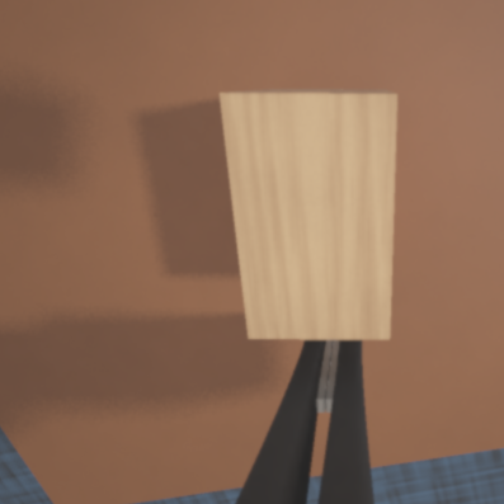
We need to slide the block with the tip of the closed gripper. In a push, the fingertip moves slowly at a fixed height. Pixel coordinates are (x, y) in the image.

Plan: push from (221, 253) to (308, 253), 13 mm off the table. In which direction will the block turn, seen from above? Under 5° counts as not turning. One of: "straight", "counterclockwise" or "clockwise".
counterclockwise
